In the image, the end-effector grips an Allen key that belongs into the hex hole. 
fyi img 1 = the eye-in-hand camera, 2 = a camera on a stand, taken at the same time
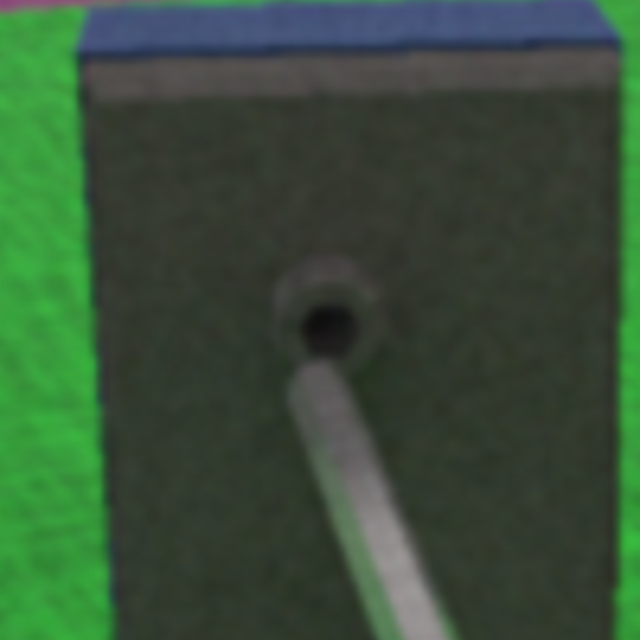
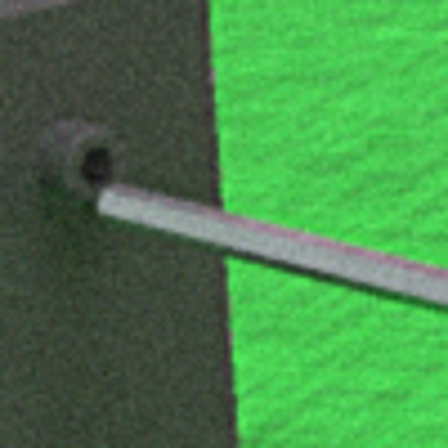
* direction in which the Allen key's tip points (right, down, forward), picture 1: [-0.24, -0.41, 0.88]
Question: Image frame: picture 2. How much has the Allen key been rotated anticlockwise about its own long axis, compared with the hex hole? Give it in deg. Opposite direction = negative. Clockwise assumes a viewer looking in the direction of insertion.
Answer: 6.8
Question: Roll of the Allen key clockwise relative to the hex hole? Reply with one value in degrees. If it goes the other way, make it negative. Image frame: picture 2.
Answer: -6.8
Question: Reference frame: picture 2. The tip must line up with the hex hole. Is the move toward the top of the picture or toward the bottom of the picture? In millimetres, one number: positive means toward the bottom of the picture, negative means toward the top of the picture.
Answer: -3
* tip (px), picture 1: [315, 386]
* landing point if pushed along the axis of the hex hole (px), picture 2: [91, 199]
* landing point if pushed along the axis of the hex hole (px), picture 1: [314, 373]
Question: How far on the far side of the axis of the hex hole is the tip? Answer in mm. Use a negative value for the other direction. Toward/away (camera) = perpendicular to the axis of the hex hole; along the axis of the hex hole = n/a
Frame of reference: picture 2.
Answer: 0
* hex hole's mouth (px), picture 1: [329, 331]
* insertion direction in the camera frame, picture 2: [-0.61, -0.09, 0.79]
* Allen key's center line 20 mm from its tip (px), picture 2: [259, 242]
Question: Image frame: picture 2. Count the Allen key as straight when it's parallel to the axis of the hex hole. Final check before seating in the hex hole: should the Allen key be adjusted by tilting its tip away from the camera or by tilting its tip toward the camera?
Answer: It should be adjusted by tilting its tip 8.7° away from the camera.
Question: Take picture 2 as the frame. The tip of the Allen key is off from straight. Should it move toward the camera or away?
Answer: away
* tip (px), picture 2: [109, 203]
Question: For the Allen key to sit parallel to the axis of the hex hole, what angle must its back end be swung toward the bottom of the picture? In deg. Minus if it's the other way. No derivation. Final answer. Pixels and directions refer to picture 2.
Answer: -2.2
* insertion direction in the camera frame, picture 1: [-0.11, -0.34, 0.93]
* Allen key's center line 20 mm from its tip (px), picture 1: [366, 511]
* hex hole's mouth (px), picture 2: [97, 167]
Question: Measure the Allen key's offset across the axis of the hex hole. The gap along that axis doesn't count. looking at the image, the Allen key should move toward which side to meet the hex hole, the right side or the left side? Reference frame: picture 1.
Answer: the right side
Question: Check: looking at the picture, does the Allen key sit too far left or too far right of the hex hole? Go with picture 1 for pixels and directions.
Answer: Too far left
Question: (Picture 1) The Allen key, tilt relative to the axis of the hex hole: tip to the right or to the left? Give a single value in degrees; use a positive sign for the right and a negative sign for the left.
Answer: -6.9
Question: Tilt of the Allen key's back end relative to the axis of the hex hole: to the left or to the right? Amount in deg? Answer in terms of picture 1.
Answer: right, 6.9°
